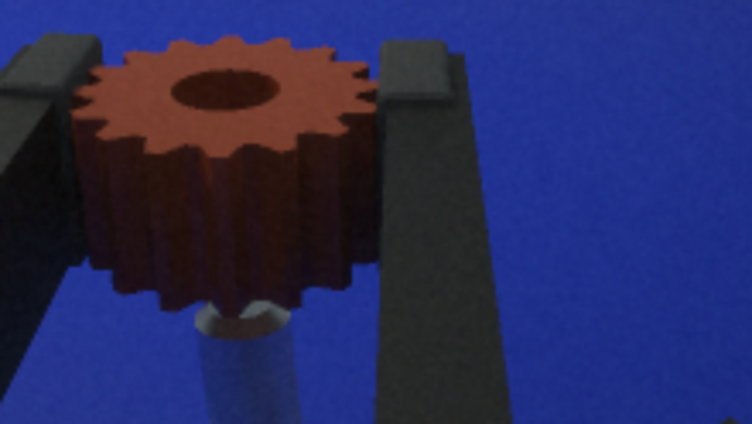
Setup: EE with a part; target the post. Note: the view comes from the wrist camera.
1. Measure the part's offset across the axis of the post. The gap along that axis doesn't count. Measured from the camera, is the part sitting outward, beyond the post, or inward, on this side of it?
Inward
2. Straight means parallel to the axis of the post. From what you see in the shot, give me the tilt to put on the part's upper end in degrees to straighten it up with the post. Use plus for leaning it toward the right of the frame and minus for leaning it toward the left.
-2°
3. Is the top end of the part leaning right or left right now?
Right
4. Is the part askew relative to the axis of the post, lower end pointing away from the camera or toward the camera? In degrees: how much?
Away, 5 deg
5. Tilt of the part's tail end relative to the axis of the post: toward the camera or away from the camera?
Toward
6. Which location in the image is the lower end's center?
[234, 235]
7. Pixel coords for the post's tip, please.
[240, 302]
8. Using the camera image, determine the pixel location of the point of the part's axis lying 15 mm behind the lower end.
[227, 122]
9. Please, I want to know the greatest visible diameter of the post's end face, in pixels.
65 px
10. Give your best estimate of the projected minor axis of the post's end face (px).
30 px
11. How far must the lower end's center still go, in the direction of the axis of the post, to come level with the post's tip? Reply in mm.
10.4 mm
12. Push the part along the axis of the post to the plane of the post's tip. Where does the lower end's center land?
[243, 311]
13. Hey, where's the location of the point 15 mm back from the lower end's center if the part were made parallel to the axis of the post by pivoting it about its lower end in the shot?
[221, 118]
